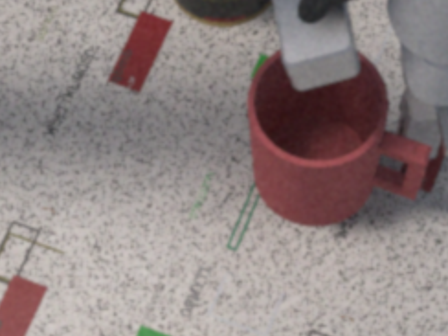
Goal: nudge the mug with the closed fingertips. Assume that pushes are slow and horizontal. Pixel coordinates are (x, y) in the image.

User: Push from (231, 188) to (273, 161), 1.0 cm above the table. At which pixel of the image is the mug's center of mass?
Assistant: (325, 147)

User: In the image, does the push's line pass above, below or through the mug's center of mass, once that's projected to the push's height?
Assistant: Above it

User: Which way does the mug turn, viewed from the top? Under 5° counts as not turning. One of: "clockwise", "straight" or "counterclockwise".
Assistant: clockwise
